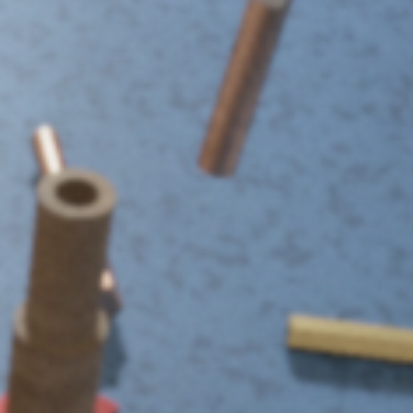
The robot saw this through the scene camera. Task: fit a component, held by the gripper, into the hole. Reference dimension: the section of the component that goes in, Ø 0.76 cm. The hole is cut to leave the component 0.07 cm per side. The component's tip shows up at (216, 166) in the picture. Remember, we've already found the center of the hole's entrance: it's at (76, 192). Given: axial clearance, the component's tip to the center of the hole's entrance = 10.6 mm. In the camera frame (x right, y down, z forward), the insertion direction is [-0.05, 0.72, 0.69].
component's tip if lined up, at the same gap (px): (82, 147)

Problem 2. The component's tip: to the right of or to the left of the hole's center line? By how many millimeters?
right, 25.1 mm
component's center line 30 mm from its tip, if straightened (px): (240, 30)
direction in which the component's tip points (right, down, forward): [-0.17, 0.73, 0.66]
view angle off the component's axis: 56°
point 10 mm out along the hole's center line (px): (82, 150)
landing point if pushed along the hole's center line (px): (208, 211)
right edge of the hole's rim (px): (100, 196)
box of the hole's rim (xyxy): [53, 178, 100, 207]
